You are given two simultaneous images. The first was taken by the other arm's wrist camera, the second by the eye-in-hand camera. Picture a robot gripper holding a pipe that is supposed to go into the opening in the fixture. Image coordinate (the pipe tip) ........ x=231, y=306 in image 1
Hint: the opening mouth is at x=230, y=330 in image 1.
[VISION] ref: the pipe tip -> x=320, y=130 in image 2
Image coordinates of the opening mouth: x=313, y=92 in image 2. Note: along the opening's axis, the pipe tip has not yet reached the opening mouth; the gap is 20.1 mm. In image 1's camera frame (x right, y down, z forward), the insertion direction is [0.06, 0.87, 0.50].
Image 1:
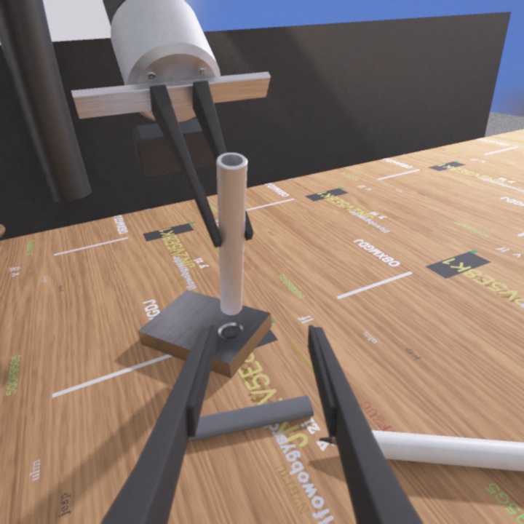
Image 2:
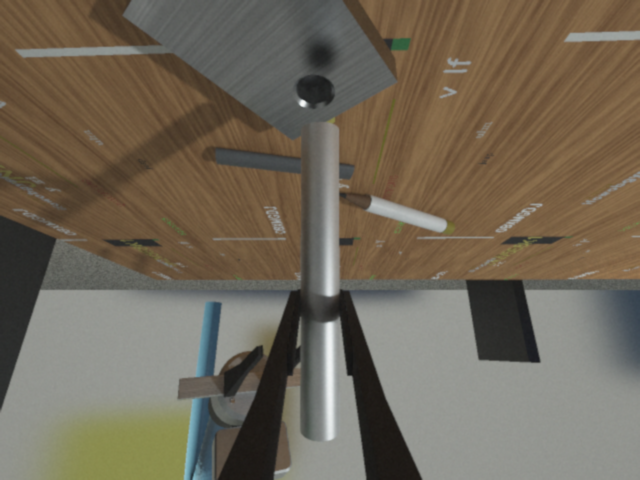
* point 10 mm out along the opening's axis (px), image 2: x=313, y=111
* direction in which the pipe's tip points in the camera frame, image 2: [0.00, -1.00, 0.06]
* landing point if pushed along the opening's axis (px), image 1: x=234, y=328
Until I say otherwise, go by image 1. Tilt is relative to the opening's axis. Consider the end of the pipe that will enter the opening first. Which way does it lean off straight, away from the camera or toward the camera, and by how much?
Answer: Away from the camera, 16.5°
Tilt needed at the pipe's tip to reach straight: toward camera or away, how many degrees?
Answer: Toward, 16.5°
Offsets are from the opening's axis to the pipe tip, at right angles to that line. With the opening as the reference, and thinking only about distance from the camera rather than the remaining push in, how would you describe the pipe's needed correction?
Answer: Closer to the camera
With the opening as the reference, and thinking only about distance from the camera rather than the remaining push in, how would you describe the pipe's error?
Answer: Further from the camera than the target
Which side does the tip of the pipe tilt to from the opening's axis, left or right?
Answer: left
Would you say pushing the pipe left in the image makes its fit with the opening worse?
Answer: No
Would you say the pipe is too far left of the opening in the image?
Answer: No
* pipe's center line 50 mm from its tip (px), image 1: x=231, y=255
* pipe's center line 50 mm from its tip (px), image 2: x=320, y=255
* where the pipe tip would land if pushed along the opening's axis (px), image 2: x=320, y=91
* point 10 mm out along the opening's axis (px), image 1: x=229, y=319
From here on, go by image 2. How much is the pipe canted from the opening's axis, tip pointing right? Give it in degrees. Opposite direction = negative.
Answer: -0.7
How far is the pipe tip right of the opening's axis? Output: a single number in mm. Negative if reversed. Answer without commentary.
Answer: 2.7
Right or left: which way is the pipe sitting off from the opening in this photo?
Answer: right
